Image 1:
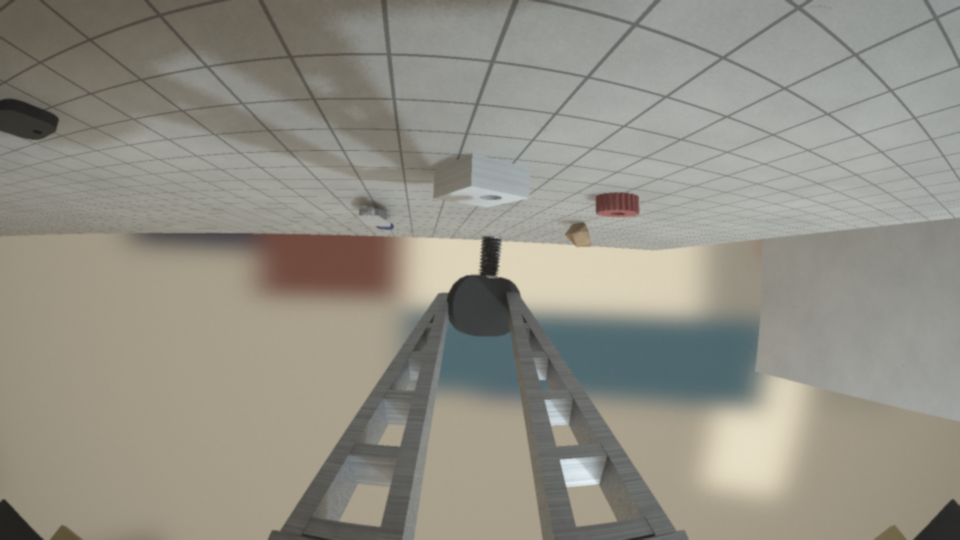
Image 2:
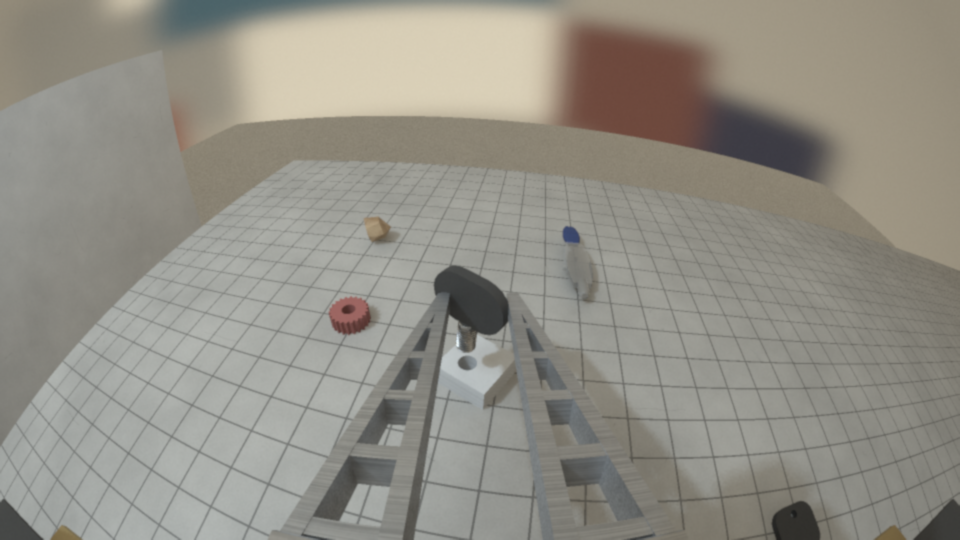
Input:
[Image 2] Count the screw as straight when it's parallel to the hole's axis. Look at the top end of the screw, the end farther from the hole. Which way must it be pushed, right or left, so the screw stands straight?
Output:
Left
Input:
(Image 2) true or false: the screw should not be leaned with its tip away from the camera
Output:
true
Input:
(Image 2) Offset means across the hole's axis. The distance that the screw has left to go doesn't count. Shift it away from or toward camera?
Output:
Away
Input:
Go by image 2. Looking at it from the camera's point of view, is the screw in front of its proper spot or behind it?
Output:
front
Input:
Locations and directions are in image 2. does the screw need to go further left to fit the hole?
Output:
no
